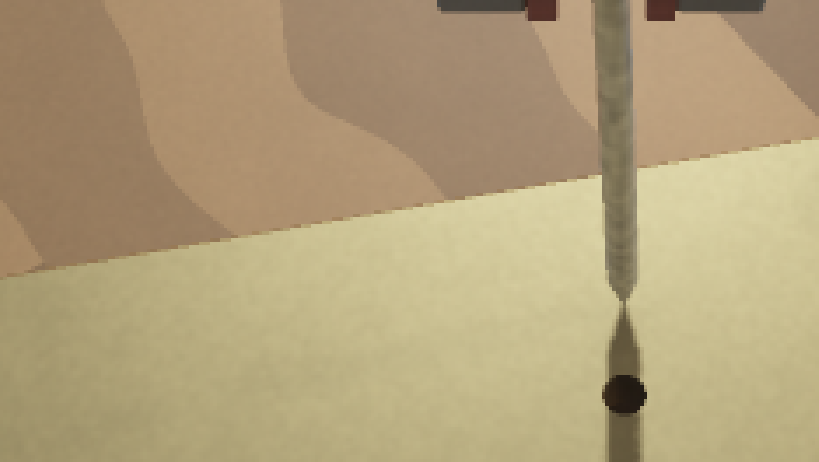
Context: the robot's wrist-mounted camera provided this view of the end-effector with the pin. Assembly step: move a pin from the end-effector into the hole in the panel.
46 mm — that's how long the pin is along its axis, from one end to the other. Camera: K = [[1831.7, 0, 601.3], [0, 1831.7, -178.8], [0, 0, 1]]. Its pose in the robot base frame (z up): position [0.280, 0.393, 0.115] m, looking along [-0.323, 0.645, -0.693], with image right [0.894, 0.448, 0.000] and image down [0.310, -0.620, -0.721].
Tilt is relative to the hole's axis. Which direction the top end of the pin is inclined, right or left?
It is inclined to the left.
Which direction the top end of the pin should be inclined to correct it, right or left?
It should be inclined to the right.
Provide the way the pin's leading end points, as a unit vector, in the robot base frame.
[0.02, 0.02, -1.00]
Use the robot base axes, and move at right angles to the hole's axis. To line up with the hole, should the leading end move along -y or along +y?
-y
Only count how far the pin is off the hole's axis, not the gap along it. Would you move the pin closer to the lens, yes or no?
Yes
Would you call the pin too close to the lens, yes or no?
No
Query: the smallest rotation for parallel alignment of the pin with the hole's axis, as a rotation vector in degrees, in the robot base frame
[-1, 1, 0]
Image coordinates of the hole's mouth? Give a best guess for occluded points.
(624, 394)
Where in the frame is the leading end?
(624, 302)
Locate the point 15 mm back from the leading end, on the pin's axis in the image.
(618, 158)
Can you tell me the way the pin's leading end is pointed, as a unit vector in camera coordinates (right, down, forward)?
[0.03, 0.72, 0.70]
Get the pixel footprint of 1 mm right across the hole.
16.9
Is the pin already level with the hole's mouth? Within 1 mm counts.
Yes
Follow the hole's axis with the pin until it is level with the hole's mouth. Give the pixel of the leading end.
(624, 303)
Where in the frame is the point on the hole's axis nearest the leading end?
(624, 393)
